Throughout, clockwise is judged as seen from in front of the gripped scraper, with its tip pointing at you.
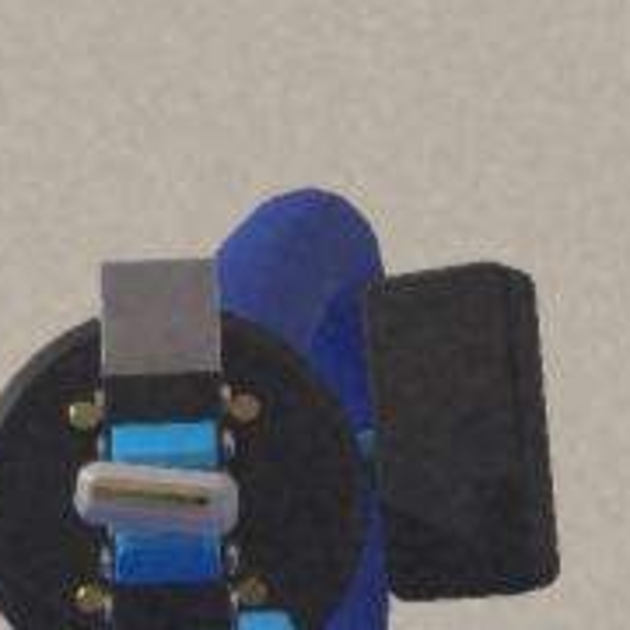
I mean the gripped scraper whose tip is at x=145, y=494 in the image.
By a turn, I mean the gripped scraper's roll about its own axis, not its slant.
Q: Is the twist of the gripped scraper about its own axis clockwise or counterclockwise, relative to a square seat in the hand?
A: clockwise
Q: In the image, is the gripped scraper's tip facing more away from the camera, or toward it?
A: toward
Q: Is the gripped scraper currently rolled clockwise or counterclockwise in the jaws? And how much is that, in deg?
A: 8 degrees clockwise
